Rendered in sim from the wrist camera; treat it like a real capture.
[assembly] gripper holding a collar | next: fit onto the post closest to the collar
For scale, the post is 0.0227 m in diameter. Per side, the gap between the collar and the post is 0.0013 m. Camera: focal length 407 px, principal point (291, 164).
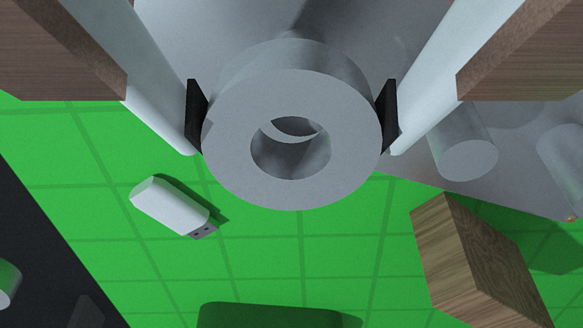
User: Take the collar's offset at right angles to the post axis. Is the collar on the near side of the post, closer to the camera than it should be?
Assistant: Yes
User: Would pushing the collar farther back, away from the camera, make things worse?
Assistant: No
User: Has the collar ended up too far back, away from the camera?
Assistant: No
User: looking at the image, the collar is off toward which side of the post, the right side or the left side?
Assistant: the left side
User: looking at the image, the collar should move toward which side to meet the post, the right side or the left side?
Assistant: the right side
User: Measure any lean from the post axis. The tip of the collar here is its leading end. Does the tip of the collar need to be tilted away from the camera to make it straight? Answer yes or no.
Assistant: no
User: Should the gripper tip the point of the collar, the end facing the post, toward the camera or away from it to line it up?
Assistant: Toward the camera
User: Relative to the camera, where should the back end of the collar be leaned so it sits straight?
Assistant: Away from the camera
